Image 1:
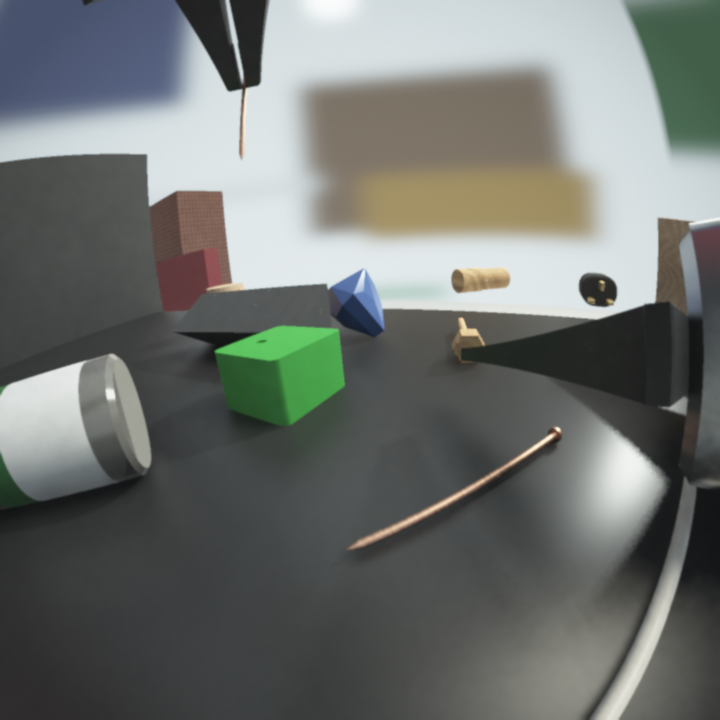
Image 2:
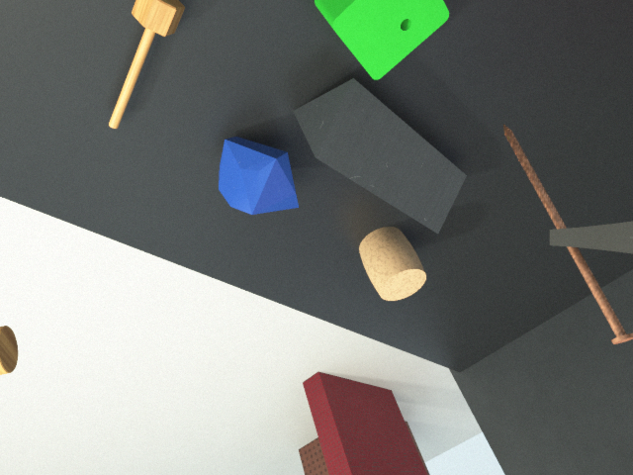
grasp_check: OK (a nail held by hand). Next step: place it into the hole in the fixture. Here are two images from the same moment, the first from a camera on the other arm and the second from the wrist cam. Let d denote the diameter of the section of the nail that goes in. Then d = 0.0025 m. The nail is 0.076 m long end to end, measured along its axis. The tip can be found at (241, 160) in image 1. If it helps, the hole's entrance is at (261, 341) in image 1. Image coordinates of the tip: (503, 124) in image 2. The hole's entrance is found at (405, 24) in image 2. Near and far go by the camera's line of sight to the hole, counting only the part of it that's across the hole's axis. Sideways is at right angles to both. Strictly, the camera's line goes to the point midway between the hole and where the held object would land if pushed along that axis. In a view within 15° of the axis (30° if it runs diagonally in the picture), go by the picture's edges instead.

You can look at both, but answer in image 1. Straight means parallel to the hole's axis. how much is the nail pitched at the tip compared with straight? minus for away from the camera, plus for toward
+13°
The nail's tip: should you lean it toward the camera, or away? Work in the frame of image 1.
away
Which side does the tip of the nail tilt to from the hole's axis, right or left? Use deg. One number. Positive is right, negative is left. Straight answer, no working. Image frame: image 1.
-3
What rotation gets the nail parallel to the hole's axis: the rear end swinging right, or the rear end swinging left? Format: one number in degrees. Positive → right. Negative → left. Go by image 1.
-3
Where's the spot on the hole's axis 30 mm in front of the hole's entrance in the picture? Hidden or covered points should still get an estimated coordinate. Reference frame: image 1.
(251, 274)
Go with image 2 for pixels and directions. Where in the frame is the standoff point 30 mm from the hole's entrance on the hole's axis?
(436, 55)
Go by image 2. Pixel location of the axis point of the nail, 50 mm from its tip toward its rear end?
(575, 253)
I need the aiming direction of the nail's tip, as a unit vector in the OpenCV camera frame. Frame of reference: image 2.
[-0.22, -0.85, 0.47]
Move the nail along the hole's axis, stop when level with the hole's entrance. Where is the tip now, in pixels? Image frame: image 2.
(404, 25)
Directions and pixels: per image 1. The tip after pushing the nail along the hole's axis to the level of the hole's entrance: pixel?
(262, 341)
